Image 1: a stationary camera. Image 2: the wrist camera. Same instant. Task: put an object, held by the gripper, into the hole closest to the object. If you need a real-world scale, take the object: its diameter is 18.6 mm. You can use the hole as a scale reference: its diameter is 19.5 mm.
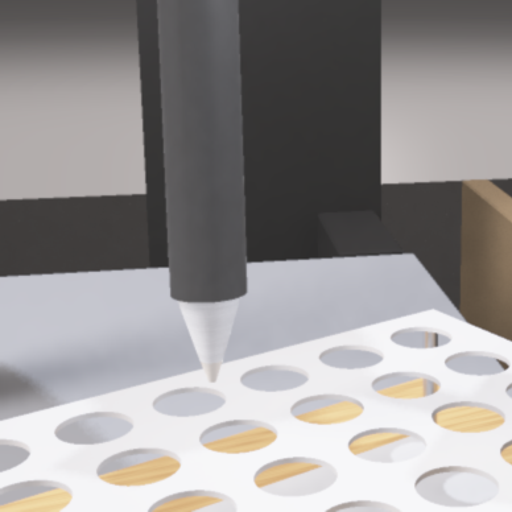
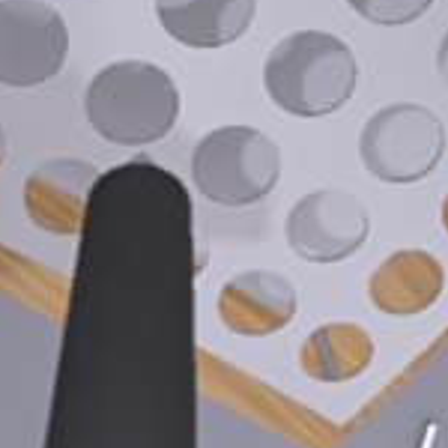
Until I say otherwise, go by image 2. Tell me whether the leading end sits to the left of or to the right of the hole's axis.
Right
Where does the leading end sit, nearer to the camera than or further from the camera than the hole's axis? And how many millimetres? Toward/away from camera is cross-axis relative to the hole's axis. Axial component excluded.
Further, 6 mm
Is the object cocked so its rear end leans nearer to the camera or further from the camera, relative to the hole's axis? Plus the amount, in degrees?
Further, 2°
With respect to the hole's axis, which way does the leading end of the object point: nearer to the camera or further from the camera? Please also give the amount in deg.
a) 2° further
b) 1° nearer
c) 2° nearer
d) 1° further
c
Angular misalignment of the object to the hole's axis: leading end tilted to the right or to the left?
Right
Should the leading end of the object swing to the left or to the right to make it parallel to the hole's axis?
Left
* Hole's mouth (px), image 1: [238, 435]
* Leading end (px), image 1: [212, 381]
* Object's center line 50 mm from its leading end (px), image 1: [204, 181]
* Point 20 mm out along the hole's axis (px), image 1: [236, 360]
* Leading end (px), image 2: [143, 154]
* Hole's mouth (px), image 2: [132, 103]
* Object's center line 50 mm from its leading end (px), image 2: [132, 299]
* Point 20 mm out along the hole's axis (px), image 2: [134, 138]
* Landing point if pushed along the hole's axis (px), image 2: [140, 128]
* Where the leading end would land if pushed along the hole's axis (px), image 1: [214, 435]
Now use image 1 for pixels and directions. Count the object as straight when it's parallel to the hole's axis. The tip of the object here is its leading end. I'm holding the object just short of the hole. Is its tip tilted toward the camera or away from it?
Toward the camera.
